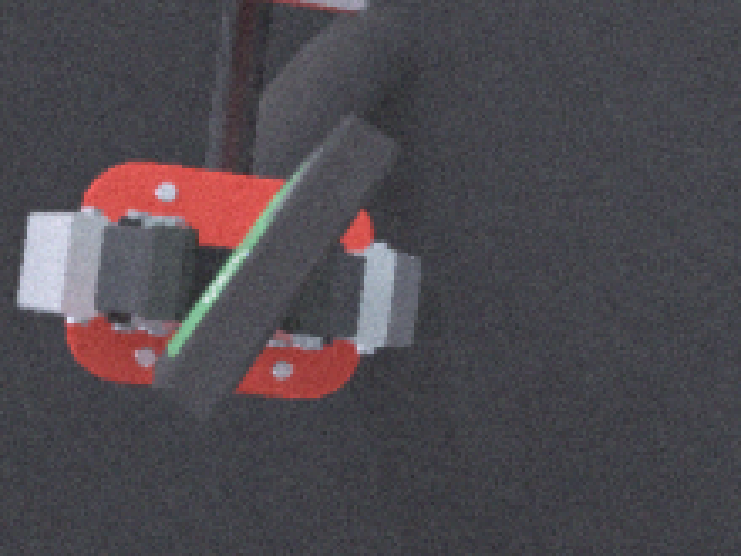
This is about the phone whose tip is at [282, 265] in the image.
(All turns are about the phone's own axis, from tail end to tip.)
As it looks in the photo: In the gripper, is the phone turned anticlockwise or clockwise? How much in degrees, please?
clockwise, 27.4 deg
